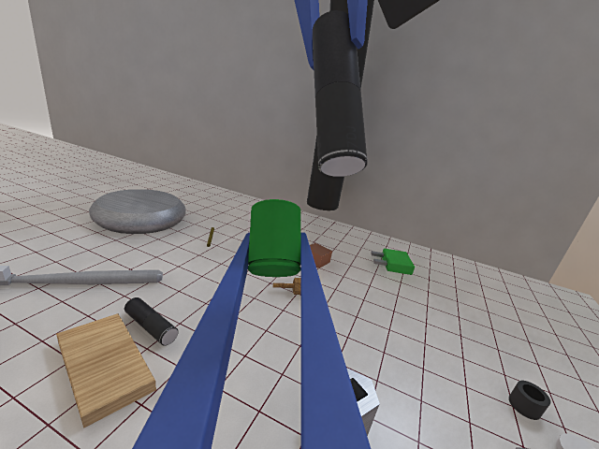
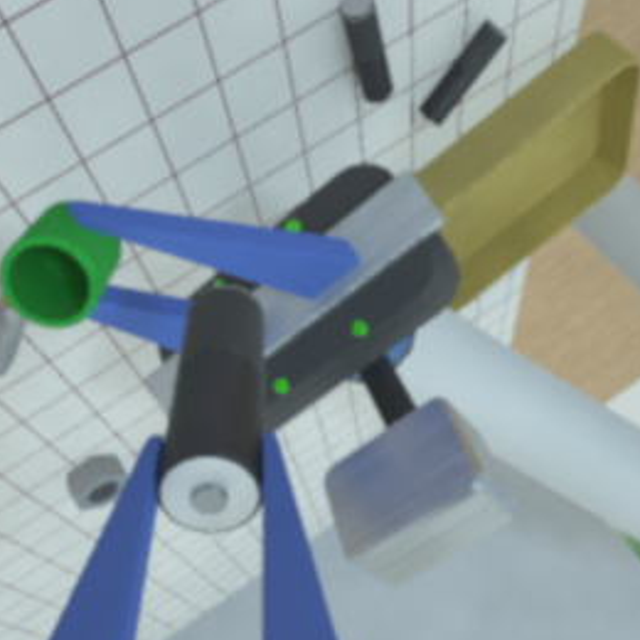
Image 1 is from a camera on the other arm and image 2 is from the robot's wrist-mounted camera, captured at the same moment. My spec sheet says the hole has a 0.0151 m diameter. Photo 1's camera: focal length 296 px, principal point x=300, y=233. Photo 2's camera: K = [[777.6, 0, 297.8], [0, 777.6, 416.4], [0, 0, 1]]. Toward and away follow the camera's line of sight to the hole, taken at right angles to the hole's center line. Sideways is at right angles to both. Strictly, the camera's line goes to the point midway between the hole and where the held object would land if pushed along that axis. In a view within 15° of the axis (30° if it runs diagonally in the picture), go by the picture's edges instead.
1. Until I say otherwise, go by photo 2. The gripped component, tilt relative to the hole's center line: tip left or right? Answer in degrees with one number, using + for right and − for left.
-3
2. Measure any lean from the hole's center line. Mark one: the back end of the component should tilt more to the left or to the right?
left
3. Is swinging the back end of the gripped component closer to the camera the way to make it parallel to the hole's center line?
Yes
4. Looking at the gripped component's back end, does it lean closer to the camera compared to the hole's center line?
No
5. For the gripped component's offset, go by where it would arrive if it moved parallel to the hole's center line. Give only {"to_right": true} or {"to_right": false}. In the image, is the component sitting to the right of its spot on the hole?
{"to_right": true}
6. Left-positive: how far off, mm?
-31.5 mm
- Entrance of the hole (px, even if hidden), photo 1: x=276, y=209
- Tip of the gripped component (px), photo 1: x=342, y=167
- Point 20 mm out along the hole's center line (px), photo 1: x=277, y=161
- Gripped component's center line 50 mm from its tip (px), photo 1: x=333, y=30
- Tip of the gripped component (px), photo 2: x=225, y=317
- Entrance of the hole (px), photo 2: x=49, y=284
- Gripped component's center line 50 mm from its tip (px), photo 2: x=209, y=495
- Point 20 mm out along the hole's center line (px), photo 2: x=16, y=329
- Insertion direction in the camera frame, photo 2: [-0.01, -0.52, 0.86]
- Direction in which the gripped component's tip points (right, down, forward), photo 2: [-0.03, -0.58, 0.82]
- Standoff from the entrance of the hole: 2.9 mm
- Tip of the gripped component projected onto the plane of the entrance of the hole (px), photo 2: x=227, y=311
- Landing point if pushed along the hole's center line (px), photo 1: x=343, y=175
